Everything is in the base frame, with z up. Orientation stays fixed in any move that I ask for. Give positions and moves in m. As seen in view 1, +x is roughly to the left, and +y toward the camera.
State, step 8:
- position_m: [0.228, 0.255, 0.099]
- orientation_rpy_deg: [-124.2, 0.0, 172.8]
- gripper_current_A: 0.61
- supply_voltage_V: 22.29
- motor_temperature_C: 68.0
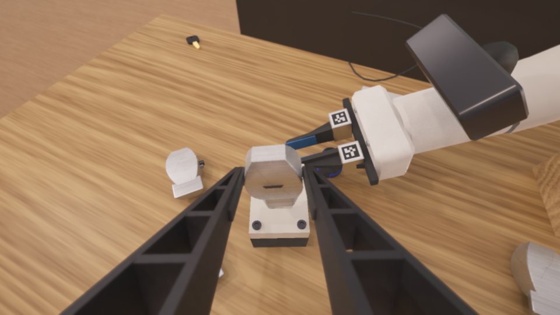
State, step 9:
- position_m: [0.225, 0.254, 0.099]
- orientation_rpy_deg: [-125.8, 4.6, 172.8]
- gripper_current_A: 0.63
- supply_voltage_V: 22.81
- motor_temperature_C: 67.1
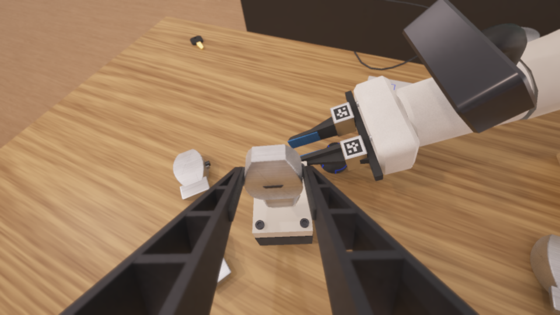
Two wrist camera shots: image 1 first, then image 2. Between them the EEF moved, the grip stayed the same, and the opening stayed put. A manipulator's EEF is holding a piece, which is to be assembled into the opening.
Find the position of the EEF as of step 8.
[0.228, 0.255, 0.099]

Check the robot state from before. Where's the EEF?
[0.225, 0.254, 0.099]

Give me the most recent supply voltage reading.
22.81 V
